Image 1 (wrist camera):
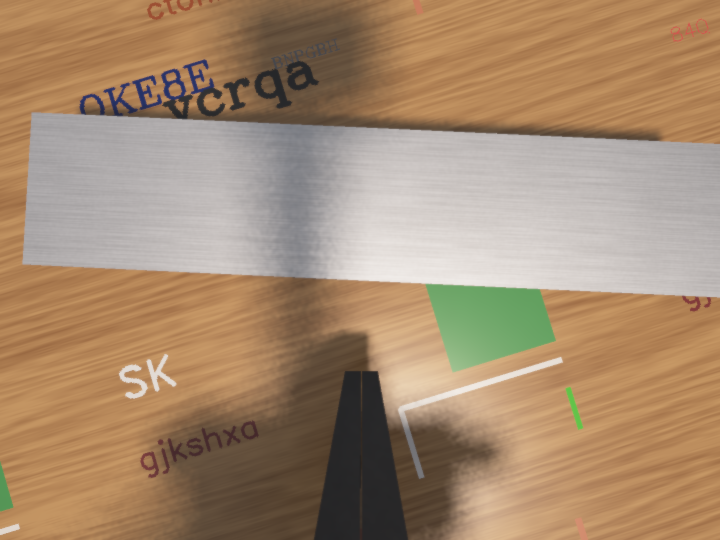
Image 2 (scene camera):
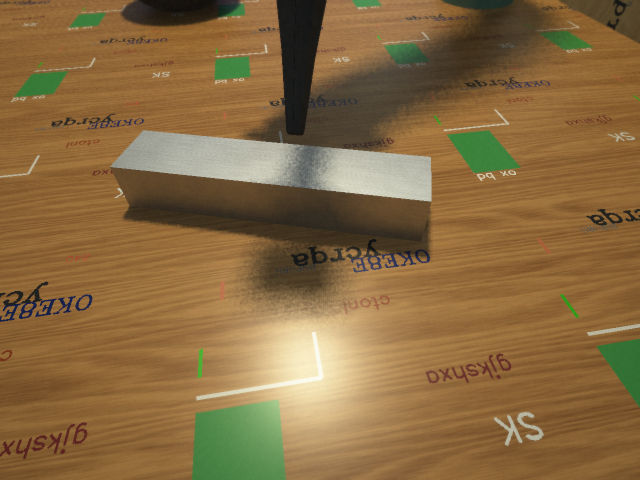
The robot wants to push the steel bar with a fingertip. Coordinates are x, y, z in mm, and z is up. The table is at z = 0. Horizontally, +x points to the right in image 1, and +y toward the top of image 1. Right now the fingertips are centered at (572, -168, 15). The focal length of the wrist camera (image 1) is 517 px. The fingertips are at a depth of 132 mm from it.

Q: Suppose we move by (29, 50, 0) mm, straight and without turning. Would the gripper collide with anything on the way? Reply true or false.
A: true

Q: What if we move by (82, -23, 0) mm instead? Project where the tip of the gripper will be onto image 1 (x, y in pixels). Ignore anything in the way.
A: (684, 481)

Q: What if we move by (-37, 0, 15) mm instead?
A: (201, 405)

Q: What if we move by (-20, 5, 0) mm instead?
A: (282, 374)
